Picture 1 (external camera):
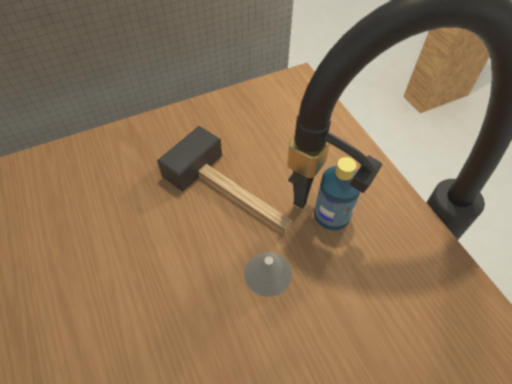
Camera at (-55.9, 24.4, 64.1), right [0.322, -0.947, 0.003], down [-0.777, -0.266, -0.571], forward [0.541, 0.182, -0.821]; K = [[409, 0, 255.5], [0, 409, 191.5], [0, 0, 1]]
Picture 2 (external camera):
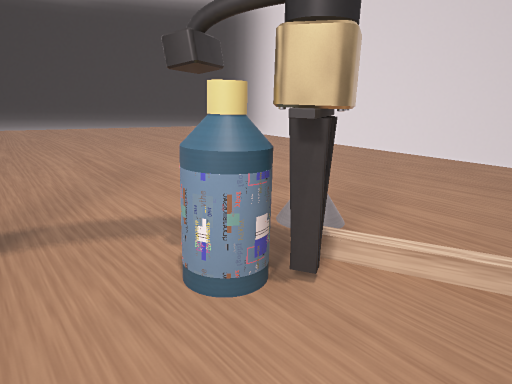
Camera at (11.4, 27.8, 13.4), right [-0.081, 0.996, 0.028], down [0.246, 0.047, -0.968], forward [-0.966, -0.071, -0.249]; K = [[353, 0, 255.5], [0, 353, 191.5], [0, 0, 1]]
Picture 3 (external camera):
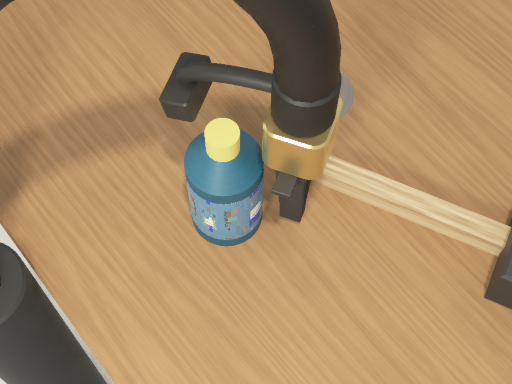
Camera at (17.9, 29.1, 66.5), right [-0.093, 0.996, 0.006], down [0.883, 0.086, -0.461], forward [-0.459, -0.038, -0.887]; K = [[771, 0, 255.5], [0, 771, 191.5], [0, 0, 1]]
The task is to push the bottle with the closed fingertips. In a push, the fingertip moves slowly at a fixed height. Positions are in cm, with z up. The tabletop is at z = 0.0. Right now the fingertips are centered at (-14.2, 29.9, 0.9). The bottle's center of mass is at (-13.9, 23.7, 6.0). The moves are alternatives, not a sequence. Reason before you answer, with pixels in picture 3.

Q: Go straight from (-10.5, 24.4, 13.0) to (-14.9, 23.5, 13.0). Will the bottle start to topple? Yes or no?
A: Center of mass: (225, 184)
Path: (225, 181) to (221, 133)
The push is 13.0 cm up, and the edge of the base is 3.3 cm past the center of mass.
Tipping takes table friction over about 0.3, and most tables have more.
Answer: Yes

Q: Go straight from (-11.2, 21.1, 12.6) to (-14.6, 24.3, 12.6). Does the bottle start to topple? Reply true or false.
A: Center of mass: (225, 184)
Path: (186, 173) to (230, 140)
The push is 12.6 cm up, and the edge of the base is 3.4 cm past the center of mass.
Tipping takes table friction over about 0.3, and most tables have more.
Answer: true
